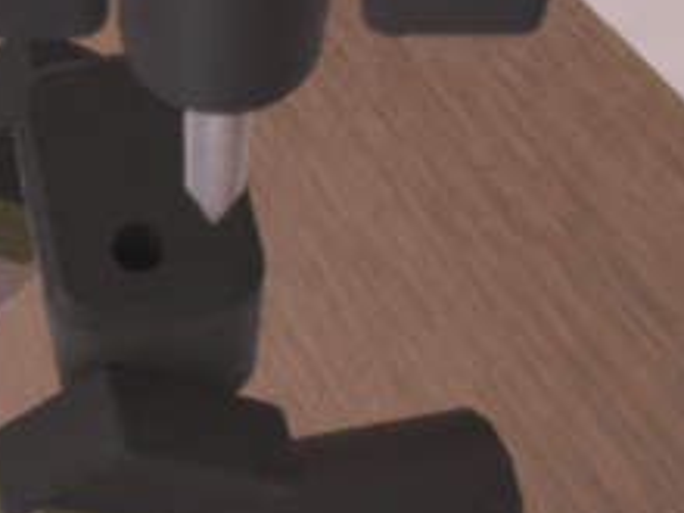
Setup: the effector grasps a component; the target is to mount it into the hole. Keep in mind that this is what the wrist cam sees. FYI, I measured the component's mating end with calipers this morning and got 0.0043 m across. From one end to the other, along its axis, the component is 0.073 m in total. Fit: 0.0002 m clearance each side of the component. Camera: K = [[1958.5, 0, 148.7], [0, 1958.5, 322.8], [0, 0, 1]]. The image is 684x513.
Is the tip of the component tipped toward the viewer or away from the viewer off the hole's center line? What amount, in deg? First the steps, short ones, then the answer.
If it were straight, the component would be seen about 27° from end-on
It's seen about 27° from end-on
Its tail end leans 27 - 27 = 0°
Answer: 0°
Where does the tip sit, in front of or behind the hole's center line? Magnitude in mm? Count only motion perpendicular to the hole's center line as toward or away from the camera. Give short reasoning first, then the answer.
Tip at (214, 219), hole at (139, 246)
Gap along the axis ≈ 22.7 mm
Pushed straight in, it lands at (209, 341)
Its miss has a component of 95.4 px toward the viewer
Scale that way ≈ 10.76 px/mm
Offset = 95.4 / 10.76 = 8.9 mm
Answer: 8.9 mm in front
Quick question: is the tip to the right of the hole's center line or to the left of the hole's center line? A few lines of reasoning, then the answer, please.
Tip at (214, 219), hole at (139, 246)
Gap along the axis ≈ 22.7 mm
Pushed straight in, it lands at (209, 341)
Its miss has a component of 70.0 px to the right
Scale that way ≈ 11.83 px/mm
Offset = 70.0 / 11.83 = 5.9 mm
Answer: right
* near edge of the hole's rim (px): (139, 272)
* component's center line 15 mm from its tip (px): (218, 116)
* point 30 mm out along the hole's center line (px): (130, 62)
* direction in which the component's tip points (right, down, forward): [0.01, 0.40, 0.92]
